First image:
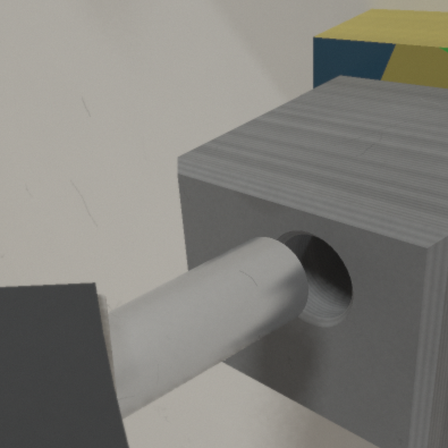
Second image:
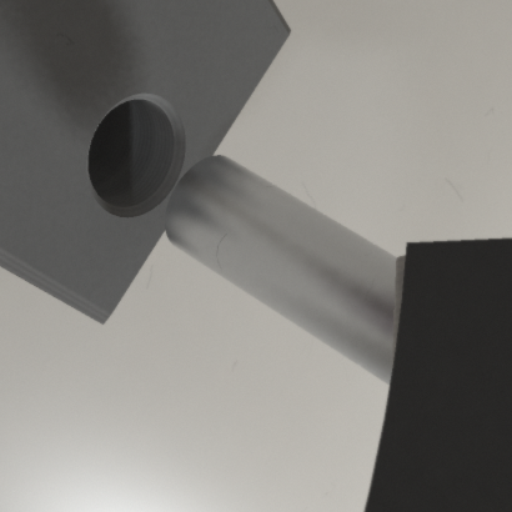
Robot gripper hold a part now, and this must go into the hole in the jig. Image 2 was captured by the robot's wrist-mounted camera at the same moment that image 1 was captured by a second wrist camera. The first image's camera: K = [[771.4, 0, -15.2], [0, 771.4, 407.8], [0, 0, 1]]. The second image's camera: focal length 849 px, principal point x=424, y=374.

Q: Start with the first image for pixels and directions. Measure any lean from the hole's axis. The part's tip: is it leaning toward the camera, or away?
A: away

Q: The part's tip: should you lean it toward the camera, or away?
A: toward

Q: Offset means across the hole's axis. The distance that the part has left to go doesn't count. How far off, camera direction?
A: 3.8 mm too close to the camera.

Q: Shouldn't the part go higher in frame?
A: No
